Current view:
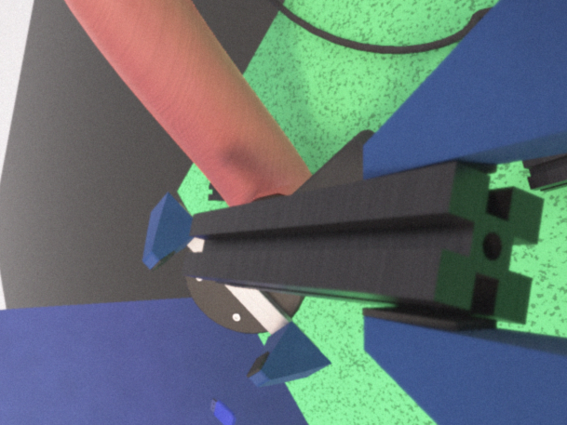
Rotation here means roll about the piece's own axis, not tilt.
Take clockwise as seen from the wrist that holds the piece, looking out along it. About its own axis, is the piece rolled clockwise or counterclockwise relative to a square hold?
Clockwise
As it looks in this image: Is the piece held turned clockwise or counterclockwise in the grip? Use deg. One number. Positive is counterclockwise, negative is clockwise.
-13
